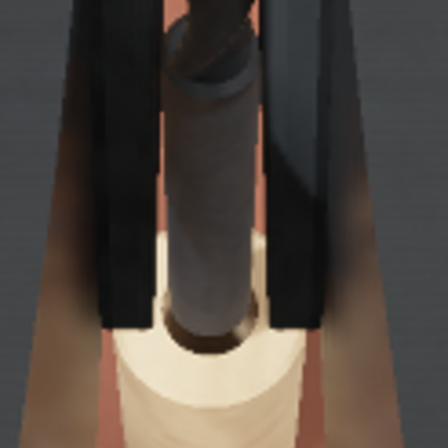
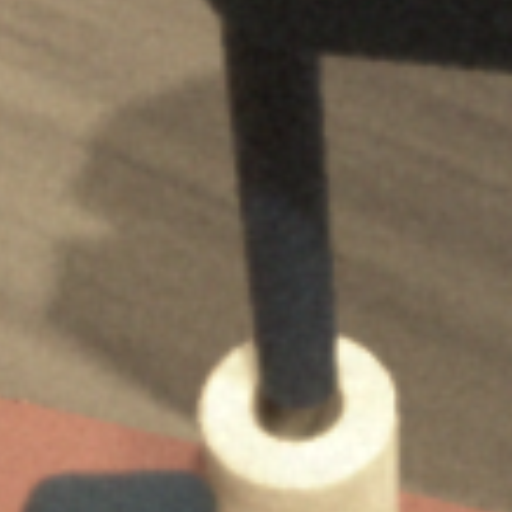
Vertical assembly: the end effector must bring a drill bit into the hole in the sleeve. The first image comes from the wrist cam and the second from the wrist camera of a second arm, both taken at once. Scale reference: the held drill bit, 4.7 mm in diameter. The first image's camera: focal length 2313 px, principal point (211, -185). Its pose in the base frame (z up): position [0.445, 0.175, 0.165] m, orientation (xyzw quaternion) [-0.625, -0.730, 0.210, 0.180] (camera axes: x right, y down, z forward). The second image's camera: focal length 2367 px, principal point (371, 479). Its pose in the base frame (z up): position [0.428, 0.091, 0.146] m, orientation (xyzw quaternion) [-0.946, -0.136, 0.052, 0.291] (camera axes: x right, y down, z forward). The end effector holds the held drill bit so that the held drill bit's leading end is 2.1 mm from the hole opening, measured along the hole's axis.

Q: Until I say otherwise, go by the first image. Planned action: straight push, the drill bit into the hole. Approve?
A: Yes. It's lined up and straight, so push it straight in.
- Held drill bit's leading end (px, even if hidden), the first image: (209, 300)
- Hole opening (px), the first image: (209, 309)
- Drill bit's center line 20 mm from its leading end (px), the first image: (210, 158)
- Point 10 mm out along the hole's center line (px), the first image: (209, 245)
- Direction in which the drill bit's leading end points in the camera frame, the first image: [0.00, 0.54, 0.84]
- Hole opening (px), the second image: (297, 403)
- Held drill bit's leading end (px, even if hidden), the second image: (299, 381)
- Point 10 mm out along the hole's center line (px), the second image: (289, 296)
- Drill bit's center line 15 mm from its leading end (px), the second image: (285, 210)
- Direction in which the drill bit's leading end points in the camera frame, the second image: [0.03, 0.57, 0.82]
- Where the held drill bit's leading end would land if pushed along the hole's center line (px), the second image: (301, 403)
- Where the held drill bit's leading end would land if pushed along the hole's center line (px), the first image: (209, 312)
